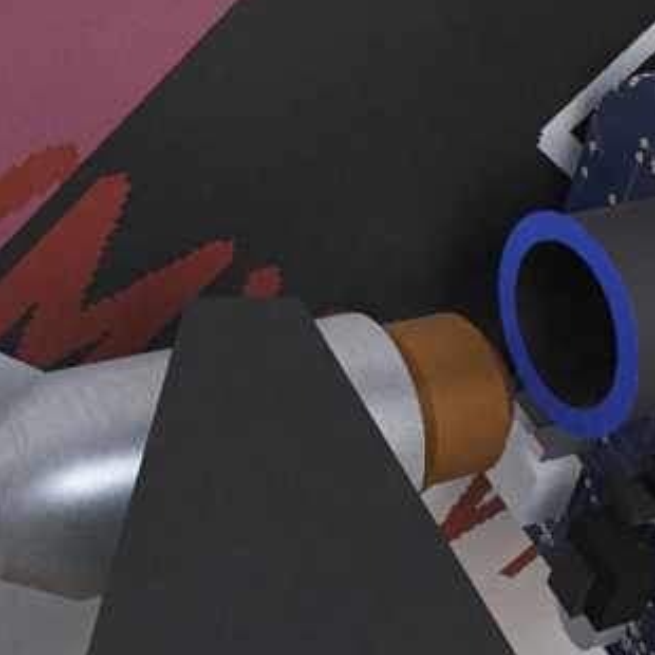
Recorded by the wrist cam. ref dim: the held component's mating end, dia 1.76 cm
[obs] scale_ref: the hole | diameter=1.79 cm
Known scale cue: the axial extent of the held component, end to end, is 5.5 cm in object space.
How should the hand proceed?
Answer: Tilt the held component's tail end 4° away from the camera, pivoting on its tip. Shift the held component 4.4 mm up in the image and 11.5 mm toward the camera. Then push it straight in.

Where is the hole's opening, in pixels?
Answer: (563, 324)

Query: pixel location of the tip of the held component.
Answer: (480, 387)

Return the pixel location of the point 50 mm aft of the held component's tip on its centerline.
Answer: (39, 490)

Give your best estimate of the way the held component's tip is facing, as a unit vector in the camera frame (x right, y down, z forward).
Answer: [0.91, -0.13, 0.39]

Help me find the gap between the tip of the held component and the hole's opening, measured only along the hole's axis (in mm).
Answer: 5.0 mm

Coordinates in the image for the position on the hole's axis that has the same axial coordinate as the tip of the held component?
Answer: (521, 334)

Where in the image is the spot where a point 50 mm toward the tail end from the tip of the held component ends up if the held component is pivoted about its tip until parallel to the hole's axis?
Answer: (34, 498)

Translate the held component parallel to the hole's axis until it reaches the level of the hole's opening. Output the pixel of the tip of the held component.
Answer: (519, 377)

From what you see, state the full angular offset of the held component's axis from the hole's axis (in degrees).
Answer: 4°
